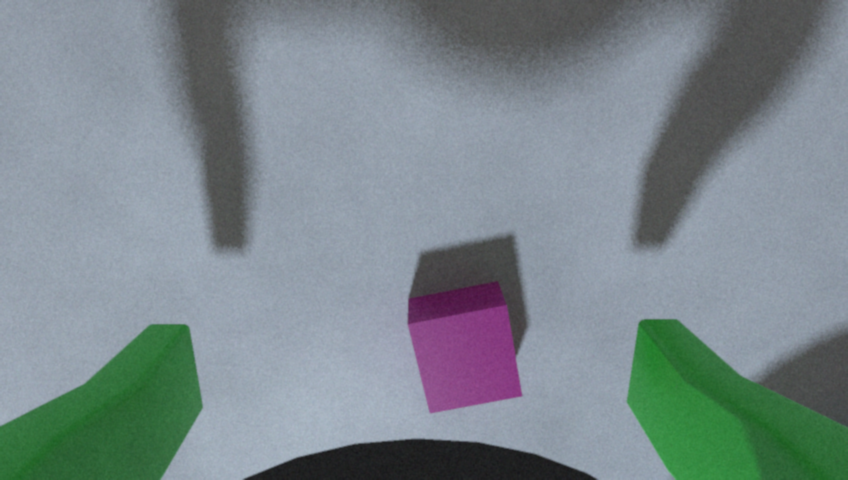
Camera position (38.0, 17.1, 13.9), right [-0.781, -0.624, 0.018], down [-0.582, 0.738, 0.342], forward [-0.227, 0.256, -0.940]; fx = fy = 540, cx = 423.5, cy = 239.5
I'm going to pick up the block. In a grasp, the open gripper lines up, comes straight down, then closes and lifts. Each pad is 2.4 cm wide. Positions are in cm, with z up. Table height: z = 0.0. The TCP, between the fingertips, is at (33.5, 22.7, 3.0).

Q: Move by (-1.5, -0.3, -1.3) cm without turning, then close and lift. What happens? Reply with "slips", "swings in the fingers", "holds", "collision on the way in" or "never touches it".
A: never touches it

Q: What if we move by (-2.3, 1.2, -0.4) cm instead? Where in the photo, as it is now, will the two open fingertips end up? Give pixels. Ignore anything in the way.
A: (256, 437) and (654, 432)

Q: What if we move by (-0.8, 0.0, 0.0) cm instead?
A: (225, 386) and (654, 380)

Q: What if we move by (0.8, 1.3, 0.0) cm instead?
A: (139, 389) and (570, 384)

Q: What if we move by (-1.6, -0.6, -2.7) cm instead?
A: (293, 330) and (651, 326)
